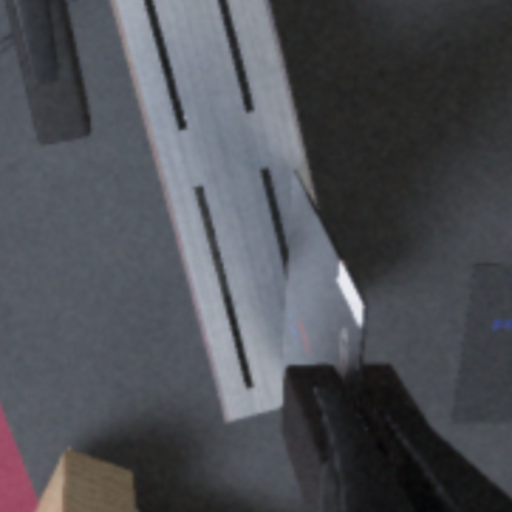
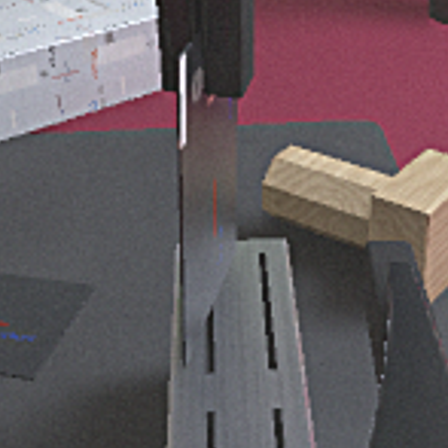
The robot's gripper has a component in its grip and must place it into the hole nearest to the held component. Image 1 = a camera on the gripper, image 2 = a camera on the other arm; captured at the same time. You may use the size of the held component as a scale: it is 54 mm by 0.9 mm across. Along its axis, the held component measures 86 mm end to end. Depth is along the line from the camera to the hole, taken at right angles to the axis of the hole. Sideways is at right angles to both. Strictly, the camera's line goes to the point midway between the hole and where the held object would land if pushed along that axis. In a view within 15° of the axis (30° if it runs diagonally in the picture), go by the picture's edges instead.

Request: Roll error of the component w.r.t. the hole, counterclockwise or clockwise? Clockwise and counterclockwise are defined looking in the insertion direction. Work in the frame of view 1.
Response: clockwise
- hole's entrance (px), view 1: (289, 273)
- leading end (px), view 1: (288, 276)
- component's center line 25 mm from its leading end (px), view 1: (303, 315)
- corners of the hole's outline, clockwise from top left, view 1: (260, 170), (269, 168), (315, 369), (307, 372)
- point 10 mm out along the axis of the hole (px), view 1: (296, 288)
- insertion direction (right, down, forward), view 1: [-0.02, -0.34, 0.94]
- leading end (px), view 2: (211, 305)
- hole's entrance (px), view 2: (209, 309)
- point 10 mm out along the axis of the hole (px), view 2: (208, 280)
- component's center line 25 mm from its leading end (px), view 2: (210, 230)
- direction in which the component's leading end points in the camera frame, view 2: [-0.04, 0.89, 0.46]
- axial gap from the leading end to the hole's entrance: 1.4 mm
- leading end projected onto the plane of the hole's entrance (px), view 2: (211, 309)
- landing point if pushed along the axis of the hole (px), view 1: (287, 274)
